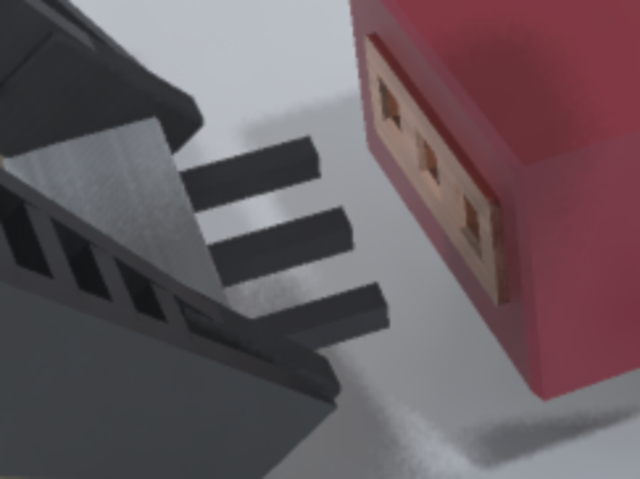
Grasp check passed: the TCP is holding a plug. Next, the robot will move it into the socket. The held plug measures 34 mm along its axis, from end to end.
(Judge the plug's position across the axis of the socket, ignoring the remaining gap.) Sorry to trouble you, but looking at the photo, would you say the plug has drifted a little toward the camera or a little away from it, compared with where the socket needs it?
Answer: toward

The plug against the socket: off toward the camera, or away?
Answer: toward the camera

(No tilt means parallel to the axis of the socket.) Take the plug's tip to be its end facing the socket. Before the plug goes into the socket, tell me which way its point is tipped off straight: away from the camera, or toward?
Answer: Toward

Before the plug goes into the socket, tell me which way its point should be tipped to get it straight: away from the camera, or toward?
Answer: Away

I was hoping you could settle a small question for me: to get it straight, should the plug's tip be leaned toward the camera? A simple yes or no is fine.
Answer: No

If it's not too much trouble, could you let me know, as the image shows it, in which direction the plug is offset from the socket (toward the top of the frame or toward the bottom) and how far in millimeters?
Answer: Toward the bottom of the frame, 4.1 mm

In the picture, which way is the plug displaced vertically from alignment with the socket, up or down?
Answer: Down

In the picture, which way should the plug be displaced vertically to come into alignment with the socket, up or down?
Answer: Up
